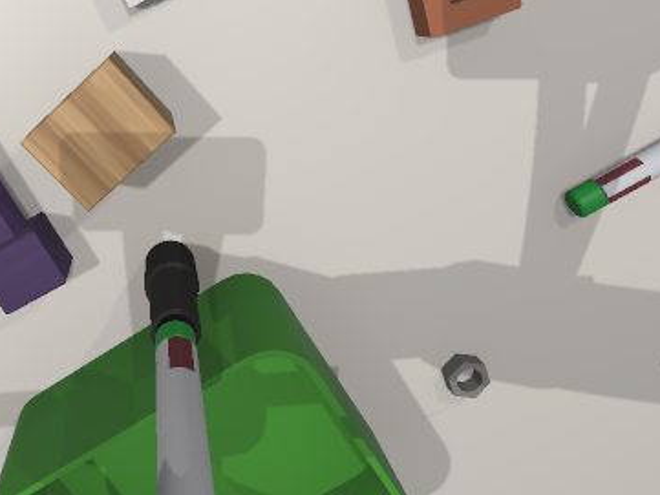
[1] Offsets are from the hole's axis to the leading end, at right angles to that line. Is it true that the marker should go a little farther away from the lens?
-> Yes

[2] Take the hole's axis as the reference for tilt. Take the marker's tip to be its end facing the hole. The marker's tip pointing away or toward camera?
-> toward

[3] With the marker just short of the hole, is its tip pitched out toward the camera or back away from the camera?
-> Out toward the camera

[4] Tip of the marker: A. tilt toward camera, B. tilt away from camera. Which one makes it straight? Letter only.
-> B
